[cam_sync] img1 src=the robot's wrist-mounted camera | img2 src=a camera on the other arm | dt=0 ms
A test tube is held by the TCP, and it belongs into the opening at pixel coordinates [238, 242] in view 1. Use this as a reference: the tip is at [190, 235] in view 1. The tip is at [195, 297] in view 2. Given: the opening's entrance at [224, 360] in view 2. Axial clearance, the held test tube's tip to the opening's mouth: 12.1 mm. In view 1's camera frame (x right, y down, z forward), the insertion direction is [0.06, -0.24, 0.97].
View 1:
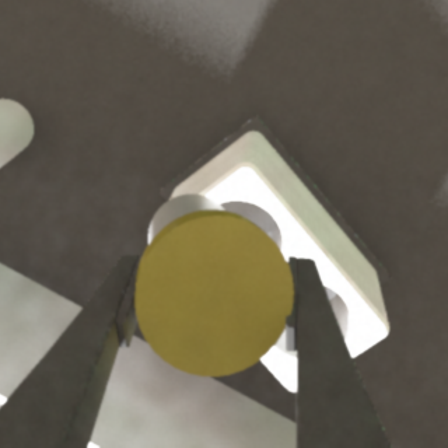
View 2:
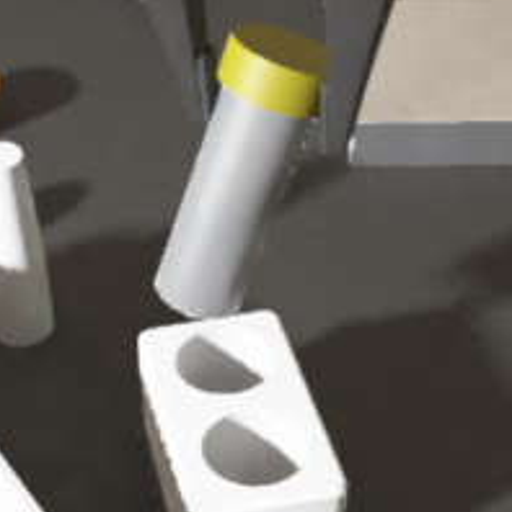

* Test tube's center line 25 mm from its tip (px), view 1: [197, 250]
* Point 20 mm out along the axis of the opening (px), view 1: [231, 274]
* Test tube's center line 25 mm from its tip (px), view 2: [225, 217]
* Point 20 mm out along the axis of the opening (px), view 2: [224, 303]
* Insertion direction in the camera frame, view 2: [0.08, 0.67, 0.74]
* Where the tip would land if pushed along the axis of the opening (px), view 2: [196, 331]
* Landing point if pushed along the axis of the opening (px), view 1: [197, 217]
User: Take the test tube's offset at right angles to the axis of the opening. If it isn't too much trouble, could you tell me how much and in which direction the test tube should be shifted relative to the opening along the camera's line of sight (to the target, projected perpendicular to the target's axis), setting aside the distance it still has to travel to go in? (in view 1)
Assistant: 4.0 mm away from the camera
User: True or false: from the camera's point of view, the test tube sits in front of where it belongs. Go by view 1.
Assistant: True
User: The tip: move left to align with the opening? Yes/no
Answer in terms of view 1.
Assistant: No
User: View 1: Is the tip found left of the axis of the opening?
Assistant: Yes
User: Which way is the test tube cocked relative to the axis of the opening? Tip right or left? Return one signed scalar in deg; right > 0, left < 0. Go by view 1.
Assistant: -8
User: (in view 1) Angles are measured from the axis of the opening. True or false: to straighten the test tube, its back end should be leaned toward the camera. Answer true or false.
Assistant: false
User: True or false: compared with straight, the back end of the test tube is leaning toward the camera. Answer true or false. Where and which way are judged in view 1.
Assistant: true
